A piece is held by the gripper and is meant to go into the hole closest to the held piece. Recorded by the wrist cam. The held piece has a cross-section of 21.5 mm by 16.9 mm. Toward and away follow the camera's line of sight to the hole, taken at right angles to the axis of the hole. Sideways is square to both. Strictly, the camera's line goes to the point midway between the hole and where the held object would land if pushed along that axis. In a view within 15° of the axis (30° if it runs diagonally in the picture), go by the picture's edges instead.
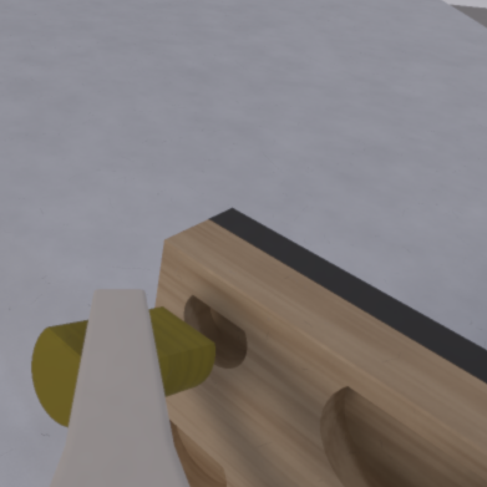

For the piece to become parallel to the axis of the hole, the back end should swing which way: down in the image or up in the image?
Down
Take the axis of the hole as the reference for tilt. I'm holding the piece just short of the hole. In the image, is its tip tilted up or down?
Down
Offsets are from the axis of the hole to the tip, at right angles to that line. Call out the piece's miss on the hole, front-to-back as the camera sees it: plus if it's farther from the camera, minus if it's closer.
-2.2 mm
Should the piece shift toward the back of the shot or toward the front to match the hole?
Toward the back
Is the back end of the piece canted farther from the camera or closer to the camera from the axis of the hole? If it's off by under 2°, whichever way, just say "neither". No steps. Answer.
Closer
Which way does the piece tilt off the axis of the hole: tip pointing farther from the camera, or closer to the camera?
Farther
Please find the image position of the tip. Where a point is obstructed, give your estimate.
(181,344)
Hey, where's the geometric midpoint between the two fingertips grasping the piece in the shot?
(119,340)
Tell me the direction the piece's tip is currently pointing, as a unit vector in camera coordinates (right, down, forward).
[0.68, 0.02, 0.73]
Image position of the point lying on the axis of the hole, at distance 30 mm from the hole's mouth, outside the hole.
(132,382)
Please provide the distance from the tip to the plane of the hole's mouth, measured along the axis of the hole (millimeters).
13.5
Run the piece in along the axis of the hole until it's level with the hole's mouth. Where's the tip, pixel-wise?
(215,323)
